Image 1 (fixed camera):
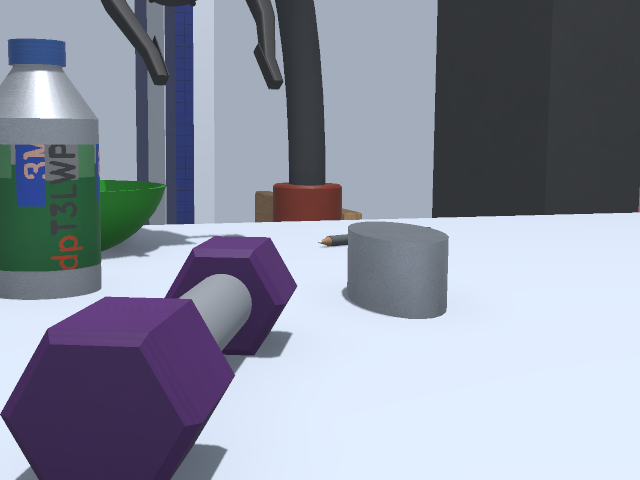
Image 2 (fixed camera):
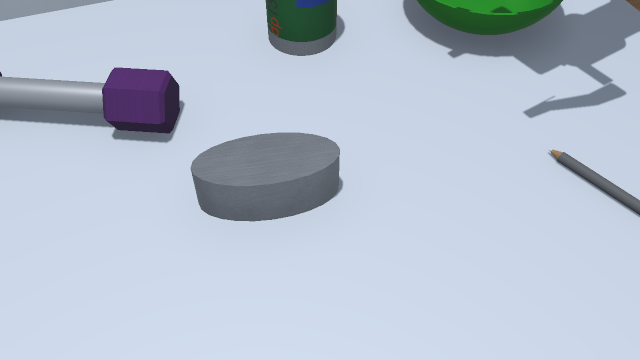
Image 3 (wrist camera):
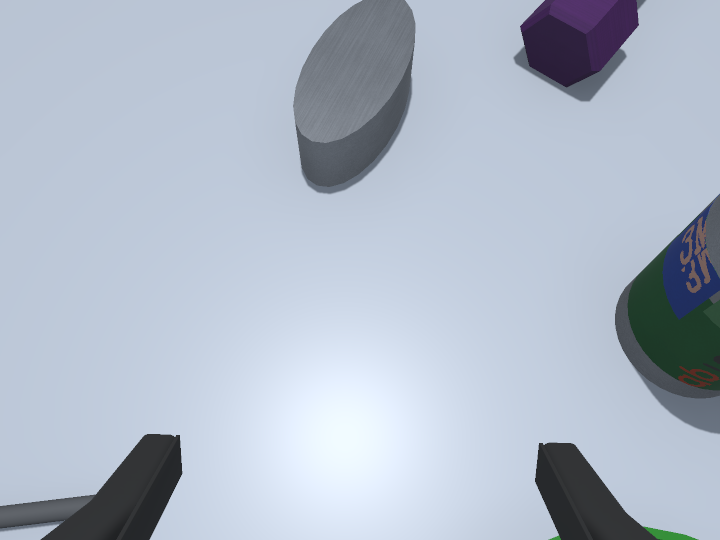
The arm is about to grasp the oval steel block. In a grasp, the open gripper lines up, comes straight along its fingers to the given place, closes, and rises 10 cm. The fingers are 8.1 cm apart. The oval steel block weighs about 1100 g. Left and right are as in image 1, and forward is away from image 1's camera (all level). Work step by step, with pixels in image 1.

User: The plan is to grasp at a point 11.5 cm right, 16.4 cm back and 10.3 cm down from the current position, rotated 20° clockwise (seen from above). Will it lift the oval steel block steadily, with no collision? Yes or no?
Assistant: Open fingertips: (328, 264) and (472, 261)
Their height above the table: 2.0 cm
Way in: clear.
The fingers overlap it by 2.7 cm from their tips.
Width at the pads: 4.8 cm
Once gripped, the pads press on it head-on.
Weight: about 1100 g
Center of mass: (395, 265)
The pads can hold that.
Answer: Yes
